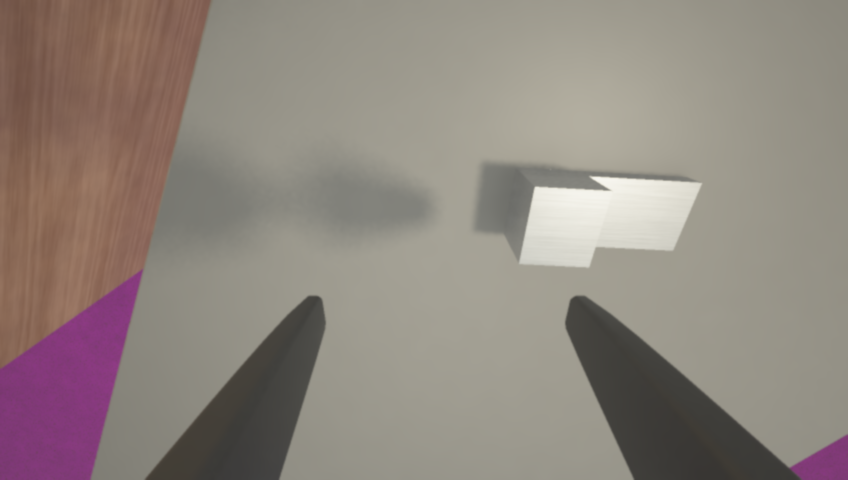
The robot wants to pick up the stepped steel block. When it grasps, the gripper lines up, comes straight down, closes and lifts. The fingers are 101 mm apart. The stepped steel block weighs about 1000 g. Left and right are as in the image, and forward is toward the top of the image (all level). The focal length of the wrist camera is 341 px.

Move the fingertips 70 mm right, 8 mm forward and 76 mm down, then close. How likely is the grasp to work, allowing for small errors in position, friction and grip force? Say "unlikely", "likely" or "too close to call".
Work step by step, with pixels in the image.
Open fingertips: (470, 220) and (636, 220)
Their height above the table: 27 mm
Way in: clear.
The fingers overlap it by 15 mm from their tips.
Width at the pads: 43 mm
Once gripped, the pads press on it head-on.
Weight: about 1000 g
Center of mass: (578, 214), 20 mm horizontally from the middle of where it's gripped
The pads can hold that.
Answer: likely

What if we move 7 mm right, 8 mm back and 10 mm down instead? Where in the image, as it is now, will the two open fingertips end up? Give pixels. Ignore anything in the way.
(346, 311) and (570, 310)

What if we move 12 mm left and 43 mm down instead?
(321, 260) and (513, 260)
